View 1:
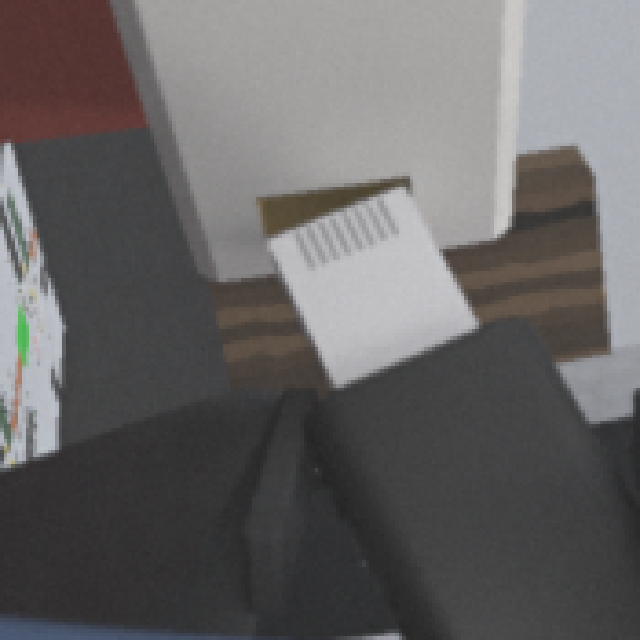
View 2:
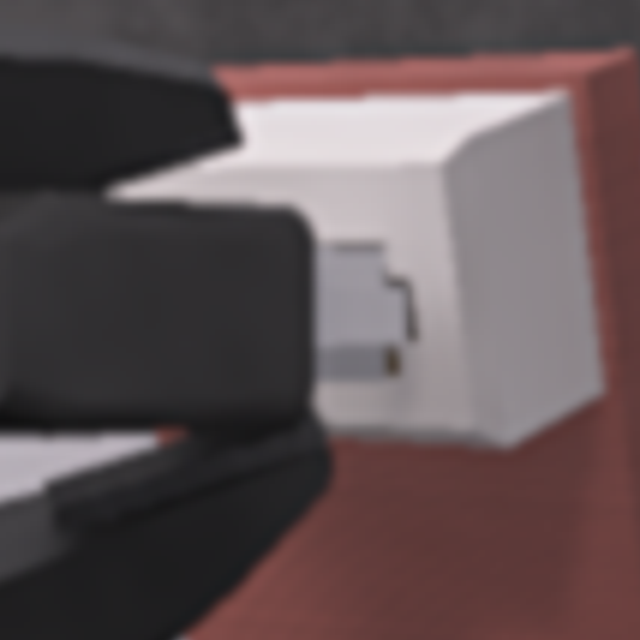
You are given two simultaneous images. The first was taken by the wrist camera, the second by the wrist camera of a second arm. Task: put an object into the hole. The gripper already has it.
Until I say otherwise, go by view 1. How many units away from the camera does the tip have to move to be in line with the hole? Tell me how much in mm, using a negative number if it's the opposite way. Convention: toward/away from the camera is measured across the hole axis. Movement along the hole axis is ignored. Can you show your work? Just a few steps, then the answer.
View 1: tip at (338, 230), hole at (336, 208)
View 2: tip at (356, 314), hole at (359, 308)
Let g be the gap along the axis, d the offset away from view 1's camera, and s the offset to the right in view 1
s ≈ -0.1 mm
In view 1 it looks 1.8 mm out along the axis: 0.88 g + 0.47 d = 1.8
In view 2 it looks 0.4 mm out along the axis: 0.61 g - 0.74 d - 0.29 s = 0.4
Solving: g = 1.6 mm, d = 0.8 mm
=> -0.8

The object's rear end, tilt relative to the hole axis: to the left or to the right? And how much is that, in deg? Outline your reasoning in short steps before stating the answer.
Tip at (338, 230)
30 mm back along its center line: (507, 557)
If it were straight, that would be at (402, 590)
The difference has a component of 108.9 px to the right
At about 14.16 px/mm, that's 108.9 / 14.16 = 7.7 mm
Its rear end leans asin(7.7 / 30) = 15° that way, so its tip points to the left
=> Right, 15 deg
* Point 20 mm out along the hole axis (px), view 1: (376, 440)
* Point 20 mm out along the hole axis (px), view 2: (226, 370)
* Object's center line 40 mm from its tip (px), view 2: (56, 316)
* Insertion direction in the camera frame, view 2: [0.60, -0.28, 0.75]
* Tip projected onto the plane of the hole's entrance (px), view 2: (366, 309)
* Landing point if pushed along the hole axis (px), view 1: (335, 212)
